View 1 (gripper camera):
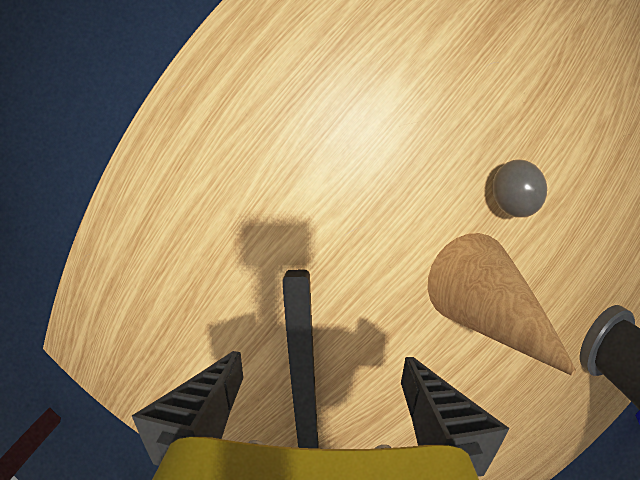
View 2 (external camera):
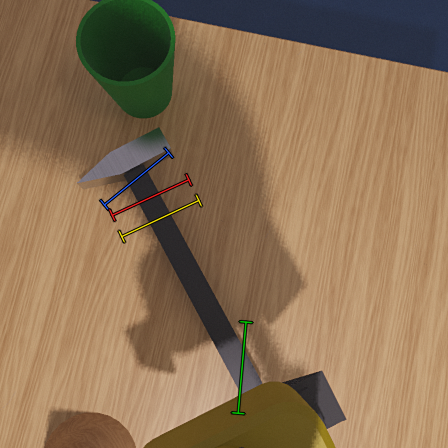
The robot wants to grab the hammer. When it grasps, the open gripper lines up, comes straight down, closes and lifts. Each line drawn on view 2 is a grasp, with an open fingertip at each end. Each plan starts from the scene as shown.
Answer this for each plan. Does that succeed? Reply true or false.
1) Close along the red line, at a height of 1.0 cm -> true
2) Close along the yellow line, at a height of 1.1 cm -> true
